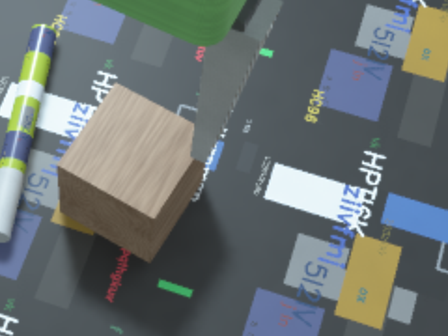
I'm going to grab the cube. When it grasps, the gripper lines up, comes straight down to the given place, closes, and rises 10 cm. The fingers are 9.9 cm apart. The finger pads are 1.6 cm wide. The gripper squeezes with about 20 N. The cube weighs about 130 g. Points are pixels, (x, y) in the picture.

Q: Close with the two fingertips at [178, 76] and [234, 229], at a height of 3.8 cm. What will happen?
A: It slips out as the fingers close.
